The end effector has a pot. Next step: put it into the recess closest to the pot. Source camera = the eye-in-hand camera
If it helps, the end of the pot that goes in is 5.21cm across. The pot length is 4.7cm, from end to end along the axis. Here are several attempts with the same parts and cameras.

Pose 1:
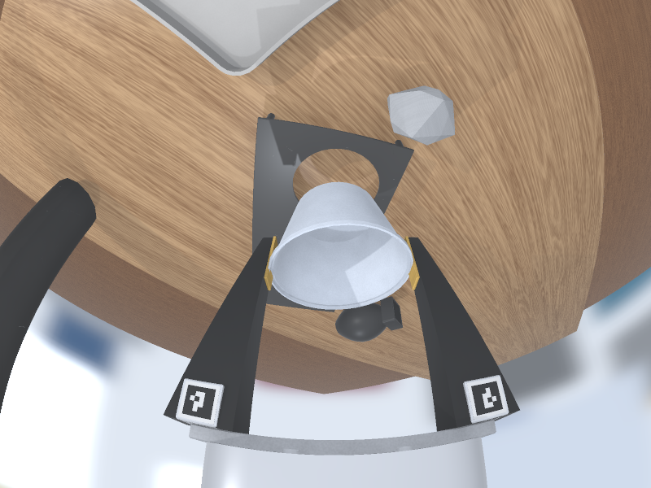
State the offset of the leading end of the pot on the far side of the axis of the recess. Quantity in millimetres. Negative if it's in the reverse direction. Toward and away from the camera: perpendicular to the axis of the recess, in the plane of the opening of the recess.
3.6
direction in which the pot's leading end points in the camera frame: [-0.04, -0.77, 0.64]
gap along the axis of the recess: 25.7 mm

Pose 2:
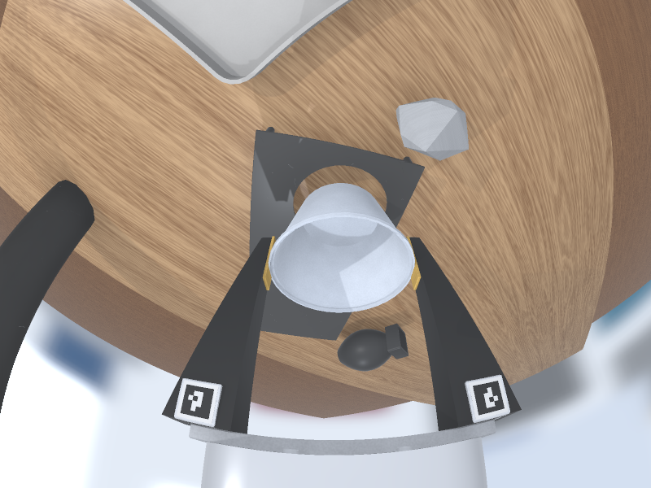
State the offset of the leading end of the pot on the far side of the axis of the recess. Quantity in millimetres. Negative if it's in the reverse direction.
4.7
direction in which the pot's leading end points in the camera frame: [0.02, -0.71, 0.70]
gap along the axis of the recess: 4.2 mm

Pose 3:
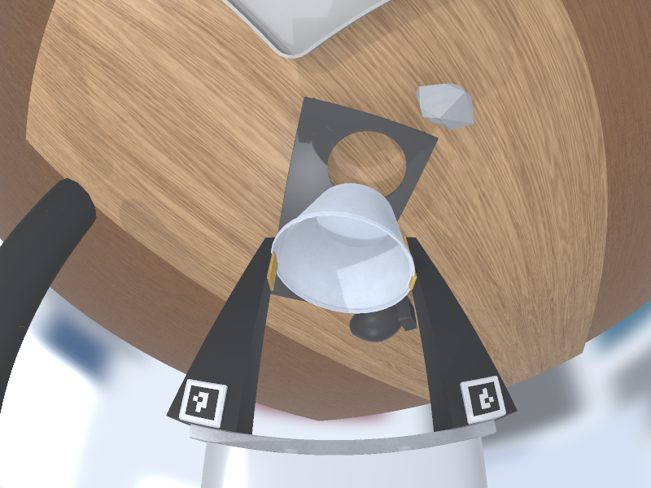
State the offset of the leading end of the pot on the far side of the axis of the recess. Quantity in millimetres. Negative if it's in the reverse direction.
11.4
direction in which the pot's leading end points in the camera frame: [0.22, -0.70, 0.68]
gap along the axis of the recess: 47.7 mm

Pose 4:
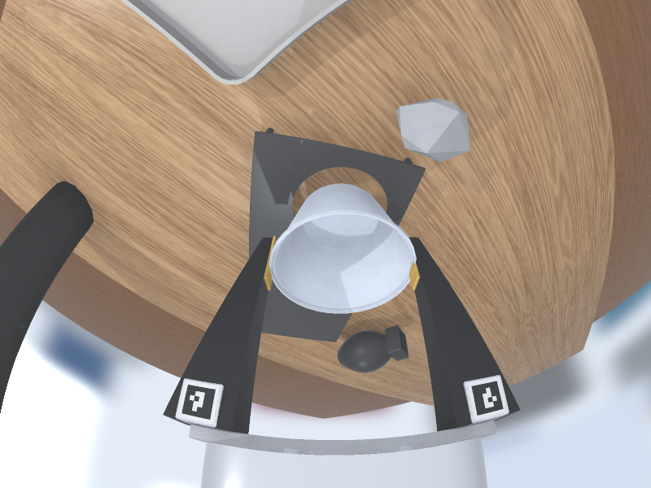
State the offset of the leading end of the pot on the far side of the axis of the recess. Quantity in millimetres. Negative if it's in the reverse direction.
5.5
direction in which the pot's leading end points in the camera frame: [0.00, -0.69, 0.72]
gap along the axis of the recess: 2.2 mm

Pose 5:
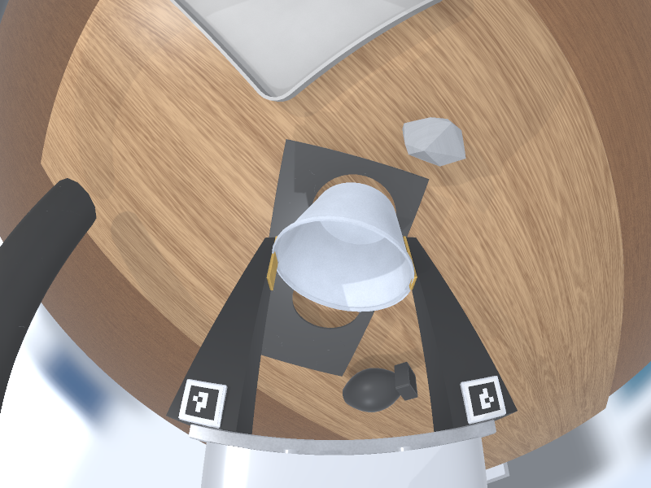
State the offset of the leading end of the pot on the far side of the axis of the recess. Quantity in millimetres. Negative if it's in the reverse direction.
-6.9
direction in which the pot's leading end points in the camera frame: [0.23, -0.73, 0.64]
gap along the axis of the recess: 17.3 mm

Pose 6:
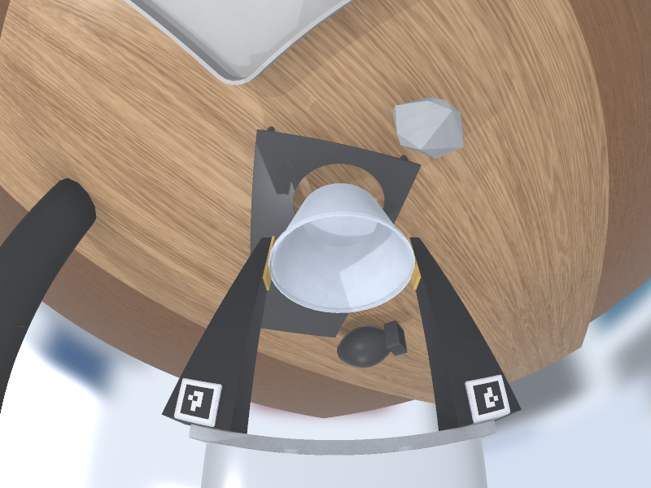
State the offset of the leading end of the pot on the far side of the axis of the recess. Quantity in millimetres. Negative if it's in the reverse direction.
3.8
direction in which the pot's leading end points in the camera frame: [0.01, -0.70, 0.71]
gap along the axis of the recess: 9.0 mm

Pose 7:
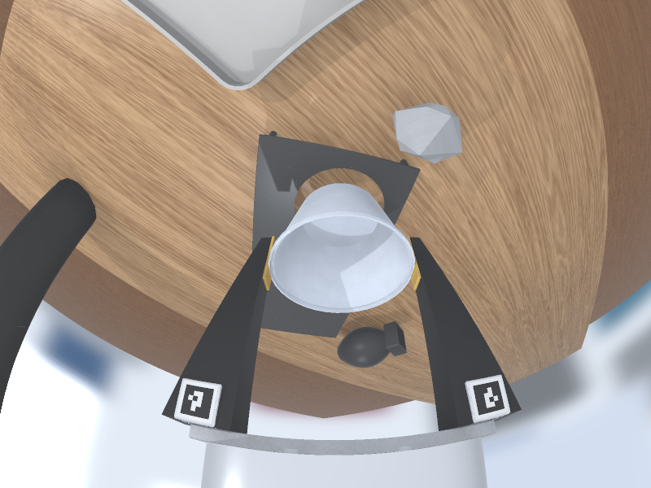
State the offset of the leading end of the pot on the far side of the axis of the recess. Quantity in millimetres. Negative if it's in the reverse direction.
0.0
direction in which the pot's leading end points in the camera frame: [0.01, -0.70, 0.71]
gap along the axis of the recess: 10.4 mm

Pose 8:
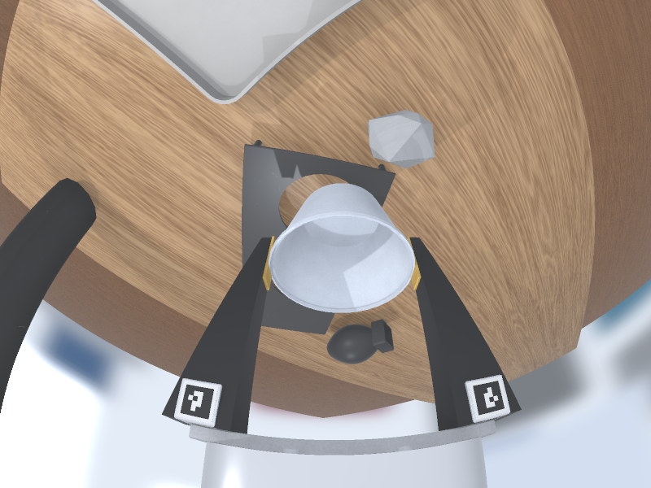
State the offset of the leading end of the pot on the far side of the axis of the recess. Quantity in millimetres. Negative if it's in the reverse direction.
-9.2
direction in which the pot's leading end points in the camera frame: [0.03, -0.70, 0.71]
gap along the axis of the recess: 19.5 mm
